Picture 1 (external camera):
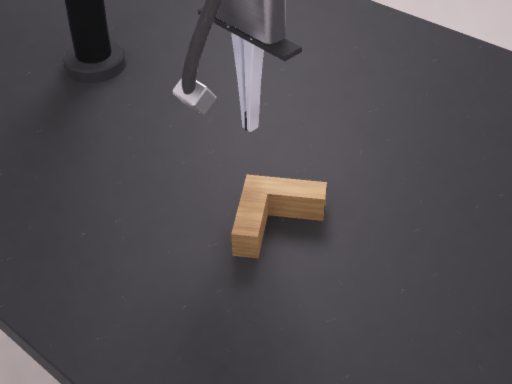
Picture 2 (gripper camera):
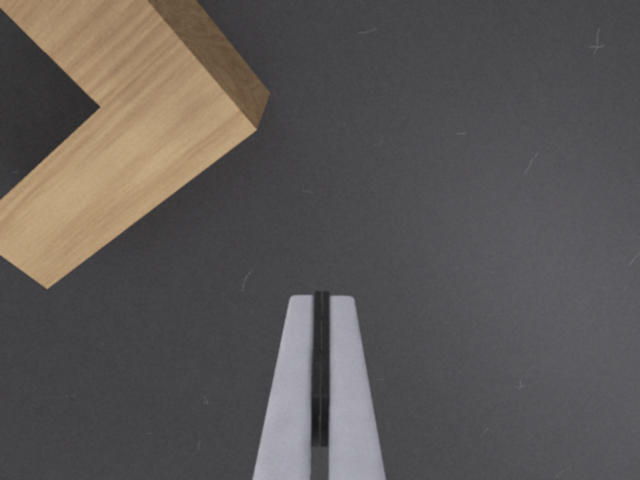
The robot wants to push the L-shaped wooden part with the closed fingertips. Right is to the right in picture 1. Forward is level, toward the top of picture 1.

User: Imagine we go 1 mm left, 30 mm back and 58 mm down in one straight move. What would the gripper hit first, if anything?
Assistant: The L-shaped wooden part
